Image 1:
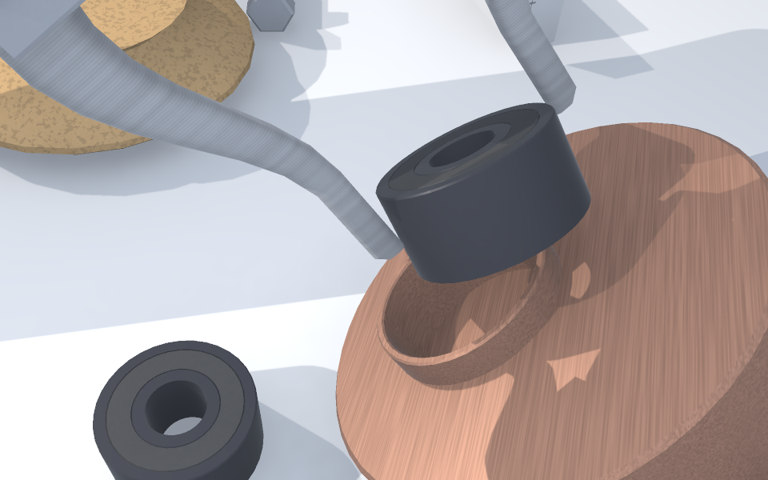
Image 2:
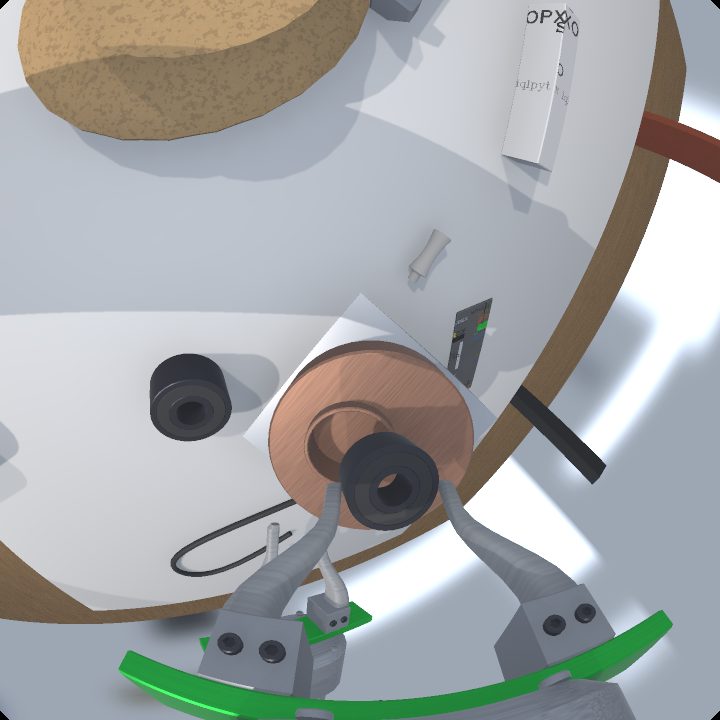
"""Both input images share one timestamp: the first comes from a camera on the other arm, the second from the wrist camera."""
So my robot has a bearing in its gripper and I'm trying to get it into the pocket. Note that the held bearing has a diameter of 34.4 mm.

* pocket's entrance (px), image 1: (455, 282)
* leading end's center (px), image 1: (500, 229)
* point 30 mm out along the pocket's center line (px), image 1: (364, 176)
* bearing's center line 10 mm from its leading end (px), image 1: (477, 182)
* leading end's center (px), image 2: (381, 472)
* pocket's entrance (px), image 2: (350, 450)
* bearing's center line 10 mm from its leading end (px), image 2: (389, 482)
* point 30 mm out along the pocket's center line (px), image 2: (347, 495)
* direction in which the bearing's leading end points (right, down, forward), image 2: [-0.22, -0.04, 0.98]
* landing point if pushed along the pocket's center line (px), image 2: (380, 463)
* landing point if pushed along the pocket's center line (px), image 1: (518, 254)
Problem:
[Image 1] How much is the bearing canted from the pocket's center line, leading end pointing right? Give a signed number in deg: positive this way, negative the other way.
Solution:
-12
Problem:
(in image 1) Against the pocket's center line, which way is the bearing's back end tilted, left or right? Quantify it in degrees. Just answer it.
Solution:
12 deg right
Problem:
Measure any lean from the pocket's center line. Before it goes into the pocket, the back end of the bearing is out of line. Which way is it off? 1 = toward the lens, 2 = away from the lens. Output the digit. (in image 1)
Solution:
2
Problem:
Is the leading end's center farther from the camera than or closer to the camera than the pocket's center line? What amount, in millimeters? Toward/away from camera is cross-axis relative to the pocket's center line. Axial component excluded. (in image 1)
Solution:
6 mm closer
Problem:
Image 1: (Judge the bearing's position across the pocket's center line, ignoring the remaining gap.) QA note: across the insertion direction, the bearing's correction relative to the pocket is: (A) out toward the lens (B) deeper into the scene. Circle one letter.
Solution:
B
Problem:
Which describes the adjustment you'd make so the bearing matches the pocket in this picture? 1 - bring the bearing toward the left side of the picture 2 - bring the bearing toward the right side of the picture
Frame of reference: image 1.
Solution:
1
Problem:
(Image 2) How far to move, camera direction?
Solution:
7 mm toward the camera.
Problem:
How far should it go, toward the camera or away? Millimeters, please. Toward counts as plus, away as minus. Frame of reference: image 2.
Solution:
+7 mm
